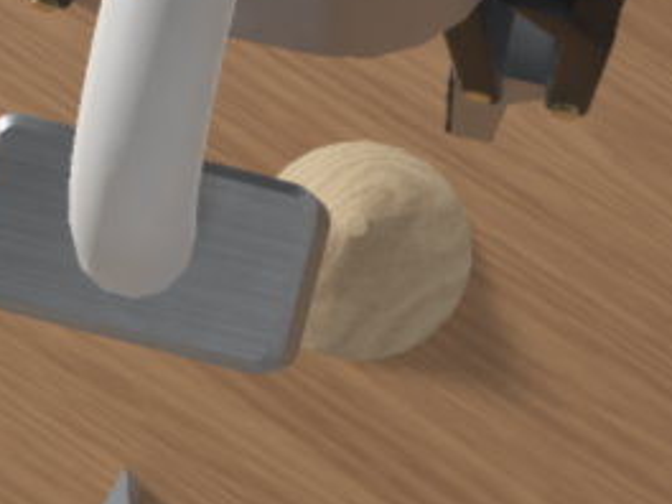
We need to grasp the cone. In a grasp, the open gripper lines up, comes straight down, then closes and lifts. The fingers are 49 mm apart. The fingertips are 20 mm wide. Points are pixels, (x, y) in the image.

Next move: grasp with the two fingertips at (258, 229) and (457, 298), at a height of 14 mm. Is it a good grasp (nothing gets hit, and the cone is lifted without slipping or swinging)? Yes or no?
No
